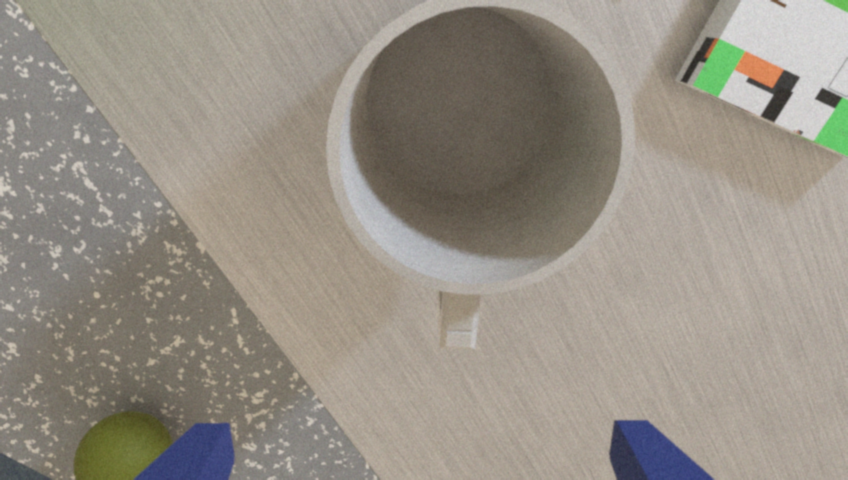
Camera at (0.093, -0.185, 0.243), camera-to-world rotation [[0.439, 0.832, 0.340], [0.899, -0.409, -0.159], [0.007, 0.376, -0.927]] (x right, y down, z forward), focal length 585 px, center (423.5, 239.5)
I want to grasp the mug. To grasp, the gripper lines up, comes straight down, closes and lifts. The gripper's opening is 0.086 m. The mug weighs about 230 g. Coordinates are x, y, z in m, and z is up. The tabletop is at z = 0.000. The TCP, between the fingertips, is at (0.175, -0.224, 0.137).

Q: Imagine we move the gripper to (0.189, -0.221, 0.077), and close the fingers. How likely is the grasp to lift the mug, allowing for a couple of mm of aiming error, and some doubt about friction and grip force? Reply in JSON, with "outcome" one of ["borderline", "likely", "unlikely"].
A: {"outcome": "borderline"}

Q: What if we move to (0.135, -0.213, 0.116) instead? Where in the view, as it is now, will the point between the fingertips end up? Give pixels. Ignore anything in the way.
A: (389, 238)

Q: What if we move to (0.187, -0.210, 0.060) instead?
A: (473, 298)

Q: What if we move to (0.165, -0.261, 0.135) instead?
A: (263, 454)

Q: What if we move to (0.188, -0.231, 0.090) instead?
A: (421, 370)
